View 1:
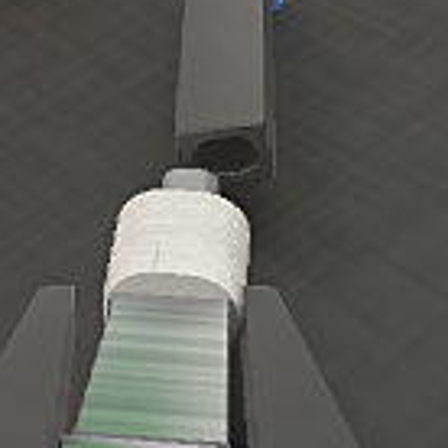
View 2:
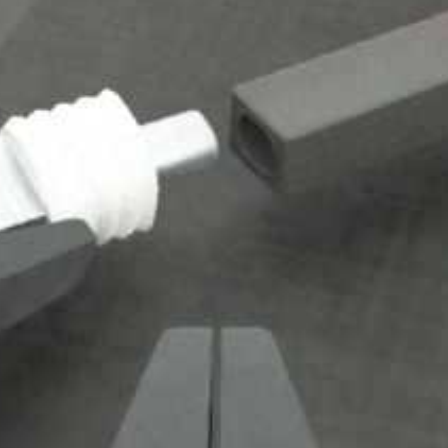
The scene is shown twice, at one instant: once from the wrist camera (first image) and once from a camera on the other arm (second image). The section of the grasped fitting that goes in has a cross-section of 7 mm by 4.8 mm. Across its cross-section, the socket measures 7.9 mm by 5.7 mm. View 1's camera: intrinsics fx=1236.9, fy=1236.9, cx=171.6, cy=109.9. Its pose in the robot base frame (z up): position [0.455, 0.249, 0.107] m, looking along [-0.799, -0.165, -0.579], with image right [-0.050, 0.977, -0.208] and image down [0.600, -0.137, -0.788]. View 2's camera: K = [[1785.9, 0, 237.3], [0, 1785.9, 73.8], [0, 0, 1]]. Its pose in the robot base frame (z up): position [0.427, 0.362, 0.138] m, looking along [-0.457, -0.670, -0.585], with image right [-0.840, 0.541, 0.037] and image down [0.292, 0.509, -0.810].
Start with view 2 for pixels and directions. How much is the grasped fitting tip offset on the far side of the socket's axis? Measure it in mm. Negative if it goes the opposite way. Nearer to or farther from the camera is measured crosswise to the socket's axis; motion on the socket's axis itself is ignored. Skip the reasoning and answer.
3.0

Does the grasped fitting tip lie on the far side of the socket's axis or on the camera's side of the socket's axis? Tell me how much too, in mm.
far side, 3.0 mm

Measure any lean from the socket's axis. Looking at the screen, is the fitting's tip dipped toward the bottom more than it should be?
Yes

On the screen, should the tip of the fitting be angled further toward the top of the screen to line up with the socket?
Yes

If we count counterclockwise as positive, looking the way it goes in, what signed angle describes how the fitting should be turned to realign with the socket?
12°

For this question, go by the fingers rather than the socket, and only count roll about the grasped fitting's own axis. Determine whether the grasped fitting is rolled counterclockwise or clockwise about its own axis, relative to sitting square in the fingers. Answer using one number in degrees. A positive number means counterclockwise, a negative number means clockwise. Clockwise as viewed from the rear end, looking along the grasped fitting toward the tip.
0
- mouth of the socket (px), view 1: (225, 156)
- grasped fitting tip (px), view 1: (191, 183)
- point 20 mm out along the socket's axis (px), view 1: (222, 269)
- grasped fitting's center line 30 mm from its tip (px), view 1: (164, 370)
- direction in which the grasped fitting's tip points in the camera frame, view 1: [0.10, -0.60, 0.79]
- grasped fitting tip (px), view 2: (204, 136)
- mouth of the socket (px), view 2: (255, 144)
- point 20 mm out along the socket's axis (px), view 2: (103, 201)
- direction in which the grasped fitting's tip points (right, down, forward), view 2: [0.87, -0.26, 0.42]
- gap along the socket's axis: 4.3 mm
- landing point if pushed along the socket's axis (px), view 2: (236, 124)
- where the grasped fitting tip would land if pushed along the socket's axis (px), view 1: (192, 160)
